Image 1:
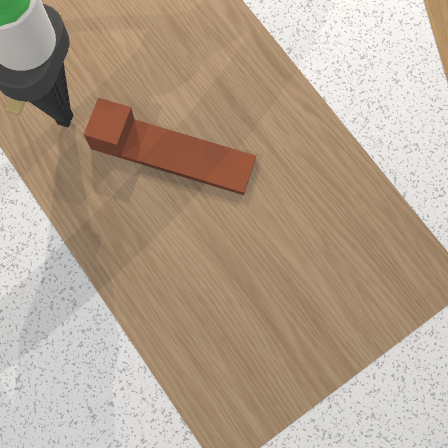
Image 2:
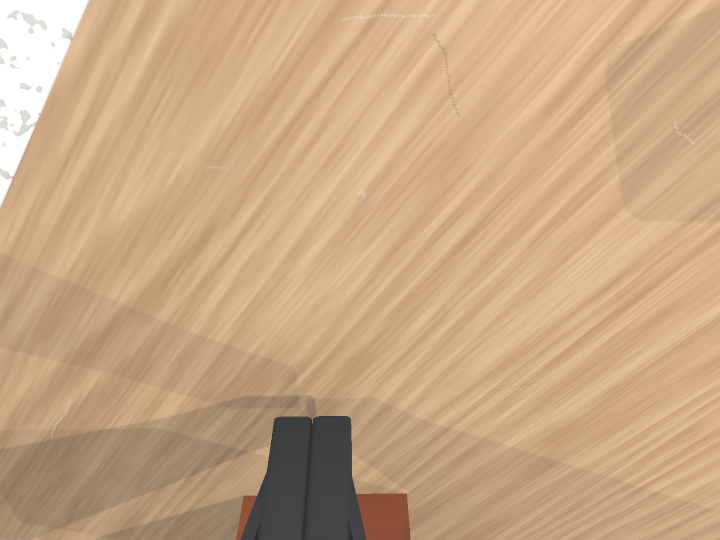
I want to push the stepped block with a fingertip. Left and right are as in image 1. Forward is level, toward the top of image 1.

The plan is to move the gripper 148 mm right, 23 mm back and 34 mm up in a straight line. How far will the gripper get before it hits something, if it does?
About 28 mm
